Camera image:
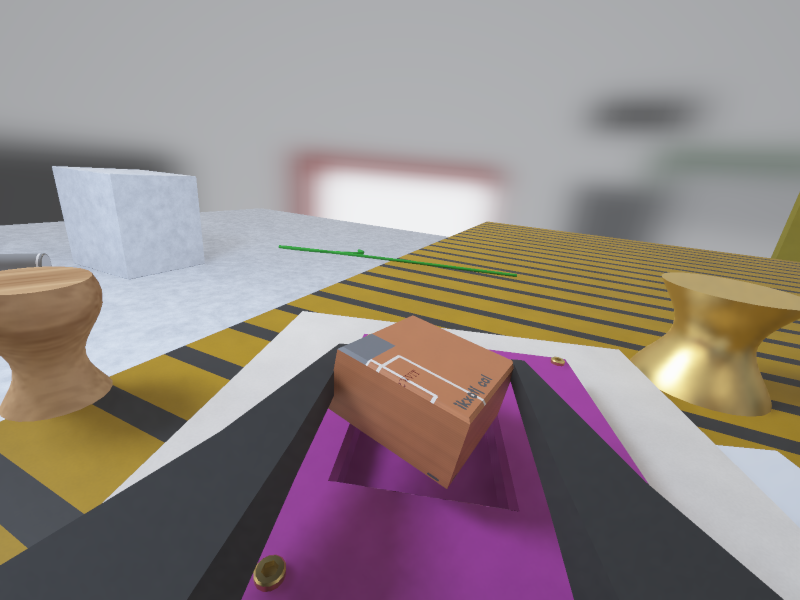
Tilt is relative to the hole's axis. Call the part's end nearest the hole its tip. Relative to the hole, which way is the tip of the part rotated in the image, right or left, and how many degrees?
Left, 8 degrees
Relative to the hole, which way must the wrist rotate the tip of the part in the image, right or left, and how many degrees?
Right, 8 degrees
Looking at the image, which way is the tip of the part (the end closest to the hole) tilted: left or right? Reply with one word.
left
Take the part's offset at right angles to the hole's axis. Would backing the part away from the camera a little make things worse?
No
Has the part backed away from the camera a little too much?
No
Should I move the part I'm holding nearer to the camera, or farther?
I should move it farther.
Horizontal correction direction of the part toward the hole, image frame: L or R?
R
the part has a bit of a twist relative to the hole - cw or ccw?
cw
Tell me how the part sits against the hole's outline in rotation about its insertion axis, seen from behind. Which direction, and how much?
Clockwise, 26 degrees
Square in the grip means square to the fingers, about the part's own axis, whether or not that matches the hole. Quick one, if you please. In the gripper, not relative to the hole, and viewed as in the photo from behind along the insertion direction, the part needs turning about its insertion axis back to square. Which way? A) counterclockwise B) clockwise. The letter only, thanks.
A
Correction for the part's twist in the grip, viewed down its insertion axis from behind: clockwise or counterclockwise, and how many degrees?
Counterclockwise 26°
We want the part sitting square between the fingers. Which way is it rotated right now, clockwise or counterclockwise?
Right now it's rotated clockwise, by 26°.
